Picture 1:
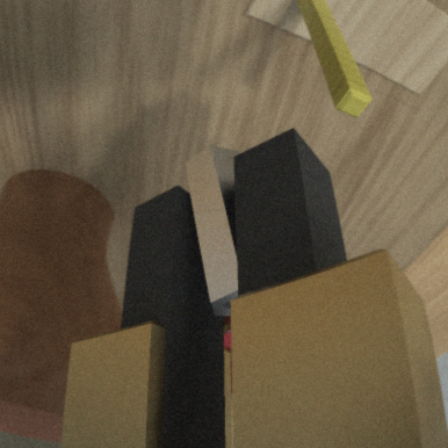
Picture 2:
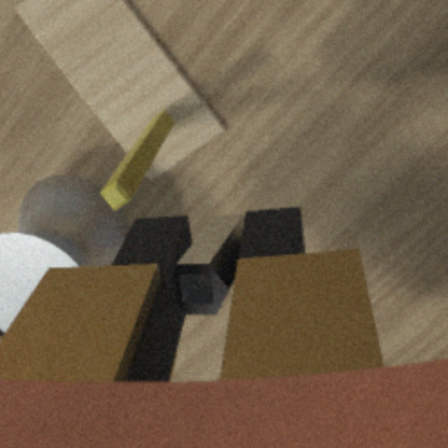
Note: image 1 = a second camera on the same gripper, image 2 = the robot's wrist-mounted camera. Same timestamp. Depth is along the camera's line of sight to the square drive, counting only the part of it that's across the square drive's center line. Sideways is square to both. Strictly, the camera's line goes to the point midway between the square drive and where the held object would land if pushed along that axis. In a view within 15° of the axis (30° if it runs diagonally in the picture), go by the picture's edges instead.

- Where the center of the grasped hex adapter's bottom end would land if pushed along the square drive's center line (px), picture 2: [235, 222]
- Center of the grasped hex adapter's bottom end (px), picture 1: [214, 166]
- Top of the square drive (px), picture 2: [114, 197]
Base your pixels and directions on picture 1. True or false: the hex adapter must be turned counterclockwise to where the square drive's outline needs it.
True
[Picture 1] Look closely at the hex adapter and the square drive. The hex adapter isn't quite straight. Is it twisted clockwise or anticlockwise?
clockwise
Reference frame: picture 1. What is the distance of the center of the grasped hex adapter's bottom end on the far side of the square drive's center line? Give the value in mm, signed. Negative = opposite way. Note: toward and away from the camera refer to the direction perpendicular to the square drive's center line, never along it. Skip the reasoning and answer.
4.0
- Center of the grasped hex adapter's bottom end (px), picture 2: [232, 236]
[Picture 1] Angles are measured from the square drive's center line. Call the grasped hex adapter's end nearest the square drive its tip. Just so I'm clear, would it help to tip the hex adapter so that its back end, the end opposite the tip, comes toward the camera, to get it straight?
Yes
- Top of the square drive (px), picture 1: [354, 106]
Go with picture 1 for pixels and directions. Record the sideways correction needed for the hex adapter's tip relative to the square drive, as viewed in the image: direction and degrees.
Right, 9°
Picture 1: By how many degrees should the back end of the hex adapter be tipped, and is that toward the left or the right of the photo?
9°, toward the left.
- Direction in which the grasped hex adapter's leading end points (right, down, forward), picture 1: [-0.19, -0.81, 0.56]
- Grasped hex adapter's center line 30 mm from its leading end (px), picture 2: [199, 286]
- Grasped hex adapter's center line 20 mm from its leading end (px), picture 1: [232, 245]
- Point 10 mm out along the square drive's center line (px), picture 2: [104, 214]
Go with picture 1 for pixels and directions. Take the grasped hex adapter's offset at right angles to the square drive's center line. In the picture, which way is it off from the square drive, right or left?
left
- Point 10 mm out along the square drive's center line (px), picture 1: [365, 136]
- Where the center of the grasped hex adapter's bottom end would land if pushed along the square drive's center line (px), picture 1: [214, 142]
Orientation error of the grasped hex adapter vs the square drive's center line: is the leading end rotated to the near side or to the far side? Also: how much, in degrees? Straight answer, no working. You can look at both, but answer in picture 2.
Far side, 5°
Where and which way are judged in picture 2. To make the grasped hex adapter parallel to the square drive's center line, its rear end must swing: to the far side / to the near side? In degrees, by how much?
Far side, 5°
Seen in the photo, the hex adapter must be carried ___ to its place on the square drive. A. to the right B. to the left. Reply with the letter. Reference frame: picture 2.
B
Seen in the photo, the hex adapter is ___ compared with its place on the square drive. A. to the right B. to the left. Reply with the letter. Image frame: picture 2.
A
